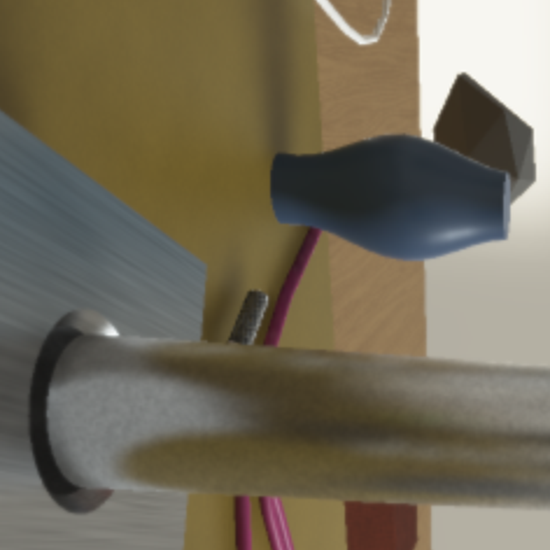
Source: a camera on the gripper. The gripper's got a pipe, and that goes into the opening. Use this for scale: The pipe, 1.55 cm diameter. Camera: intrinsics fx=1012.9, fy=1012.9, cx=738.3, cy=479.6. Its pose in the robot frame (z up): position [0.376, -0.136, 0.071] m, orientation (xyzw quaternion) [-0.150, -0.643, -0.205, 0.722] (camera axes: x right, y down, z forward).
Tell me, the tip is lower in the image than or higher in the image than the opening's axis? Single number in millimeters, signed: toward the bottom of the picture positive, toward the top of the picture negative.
-0.1
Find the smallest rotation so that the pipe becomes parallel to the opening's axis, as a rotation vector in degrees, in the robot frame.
[0, 0, 0]
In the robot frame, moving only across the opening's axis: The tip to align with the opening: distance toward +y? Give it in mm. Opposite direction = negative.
0.1
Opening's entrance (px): (86,412)
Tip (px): (89,411)
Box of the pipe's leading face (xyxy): [47, 334, 125, 487]
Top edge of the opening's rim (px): (89,327)
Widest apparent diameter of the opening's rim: 169 px
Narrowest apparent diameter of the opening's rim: 87 px
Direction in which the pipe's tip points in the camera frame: [-0.99, -0.06, -0.13]
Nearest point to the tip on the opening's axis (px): (89,412)
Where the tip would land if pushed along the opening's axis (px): (87,410)
